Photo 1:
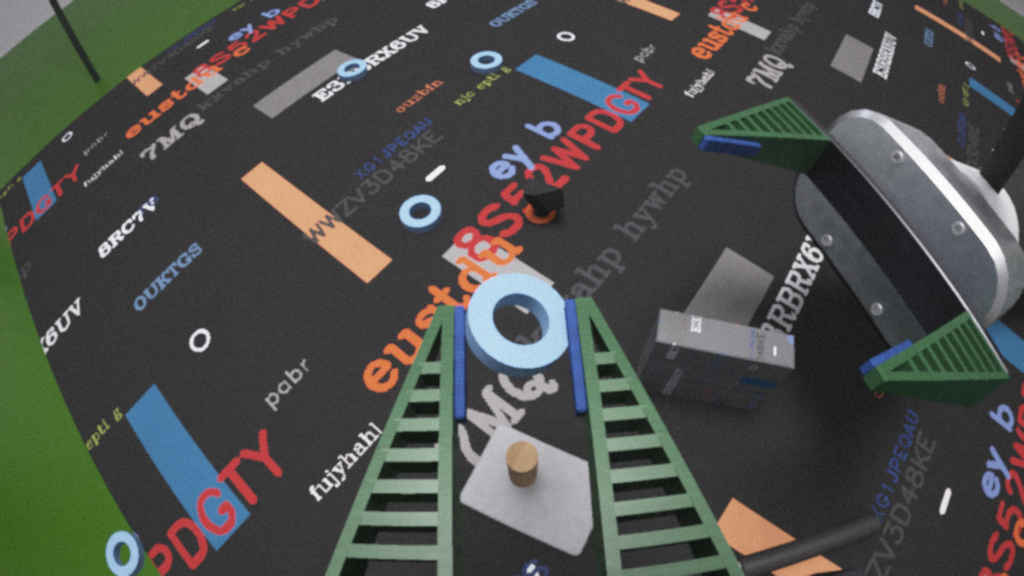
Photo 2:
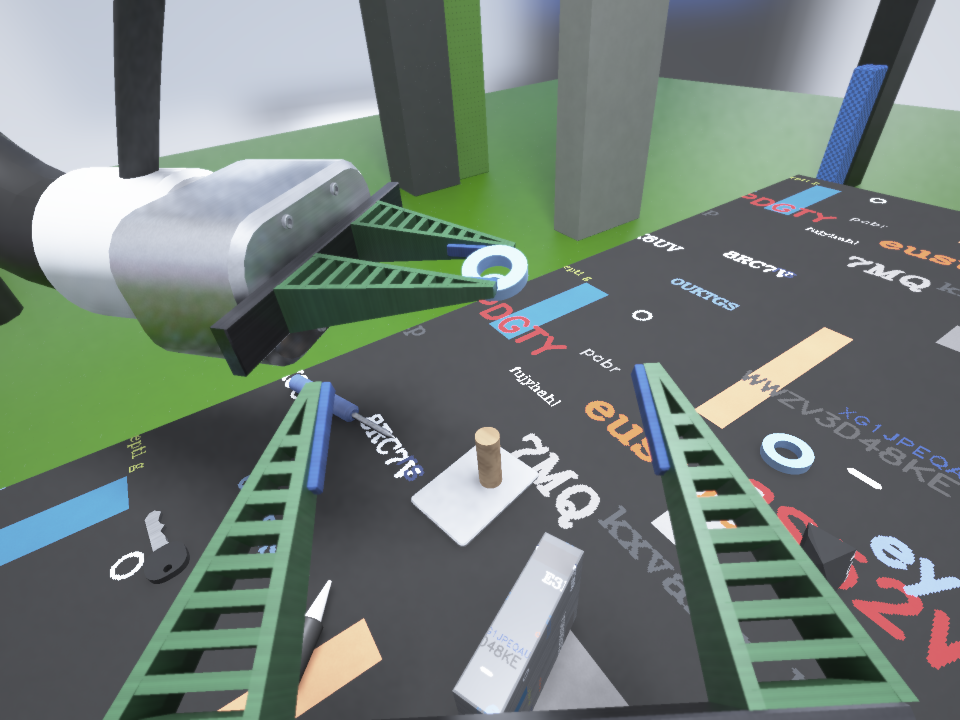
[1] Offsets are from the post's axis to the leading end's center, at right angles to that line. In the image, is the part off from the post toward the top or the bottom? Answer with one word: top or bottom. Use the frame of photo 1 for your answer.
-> top

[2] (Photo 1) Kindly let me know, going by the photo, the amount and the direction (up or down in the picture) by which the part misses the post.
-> Up, 9.0 mm

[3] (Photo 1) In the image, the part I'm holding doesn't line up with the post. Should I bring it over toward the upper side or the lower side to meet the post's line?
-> lower

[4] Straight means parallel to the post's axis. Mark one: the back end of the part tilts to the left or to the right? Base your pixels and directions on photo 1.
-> right
